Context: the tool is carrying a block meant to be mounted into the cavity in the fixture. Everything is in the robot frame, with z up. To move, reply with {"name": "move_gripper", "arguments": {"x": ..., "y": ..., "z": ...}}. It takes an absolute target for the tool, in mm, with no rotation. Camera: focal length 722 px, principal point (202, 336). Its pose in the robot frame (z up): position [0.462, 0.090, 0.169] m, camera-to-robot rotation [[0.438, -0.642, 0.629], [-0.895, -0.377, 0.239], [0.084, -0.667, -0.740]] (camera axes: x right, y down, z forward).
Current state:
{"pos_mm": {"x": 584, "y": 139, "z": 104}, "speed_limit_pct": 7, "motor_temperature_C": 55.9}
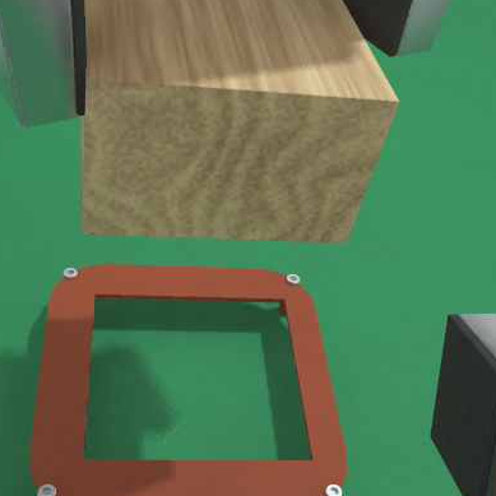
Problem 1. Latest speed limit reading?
7%
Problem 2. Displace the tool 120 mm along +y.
{"name": "move_gripper", "arguments": {"x": 584, "y": 259, "z": 104}}
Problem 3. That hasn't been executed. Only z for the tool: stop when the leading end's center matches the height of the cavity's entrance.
{"name": "move_gripper", "arguments": {"x": 584, "y": 139, "z": 38}}
